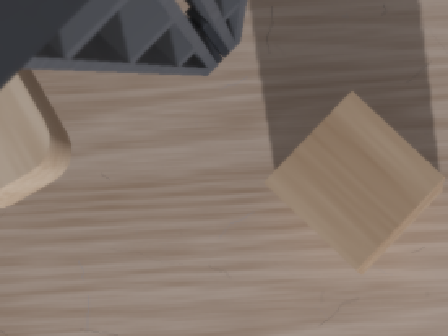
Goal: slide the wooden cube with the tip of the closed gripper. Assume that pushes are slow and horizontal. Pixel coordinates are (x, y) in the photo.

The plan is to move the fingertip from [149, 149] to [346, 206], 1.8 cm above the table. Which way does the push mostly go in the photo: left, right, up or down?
right

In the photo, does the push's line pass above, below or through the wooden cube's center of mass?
Below it

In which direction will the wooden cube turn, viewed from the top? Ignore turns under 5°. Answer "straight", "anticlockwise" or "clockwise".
anticlockwise
